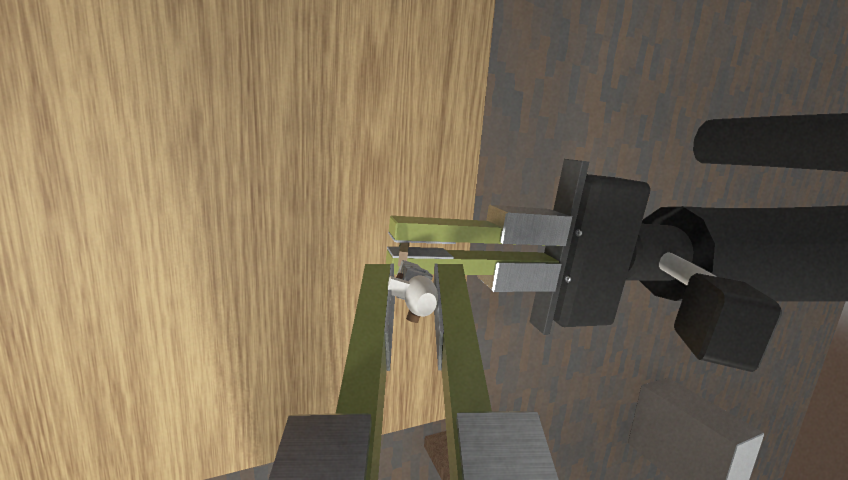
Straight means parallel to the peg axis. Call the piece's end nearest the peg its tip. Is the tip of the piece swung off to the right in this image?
No.

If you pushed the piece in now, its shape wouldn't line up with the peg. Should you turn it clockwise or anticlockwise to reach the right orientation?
Turn it anticlockwise.

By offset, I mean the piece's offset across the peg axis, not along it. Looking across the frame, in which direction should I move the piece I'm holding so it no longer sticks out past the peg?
To the left.

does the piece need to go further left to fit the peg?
yes

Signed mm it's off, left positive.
-2.5 mm

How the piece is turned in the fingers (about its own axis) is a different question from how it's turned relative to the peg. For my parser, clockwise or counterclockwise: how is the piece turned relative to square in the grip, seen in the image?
clockwise

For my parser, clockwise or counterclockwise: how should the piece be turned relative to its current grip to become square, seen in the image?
counterclockwise

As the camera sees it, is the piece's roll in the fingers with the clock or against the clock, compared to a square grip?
with the clock

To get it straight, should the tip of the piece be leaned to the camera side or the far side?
Lean it 10° to the camera side.

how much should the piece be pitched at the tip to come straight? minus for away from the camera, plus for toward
+10°

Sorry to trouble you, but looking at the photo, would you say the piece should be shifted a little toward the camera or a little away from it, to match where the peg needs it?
toward

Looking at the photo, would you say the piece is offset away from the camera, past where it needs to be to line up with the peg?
Yes
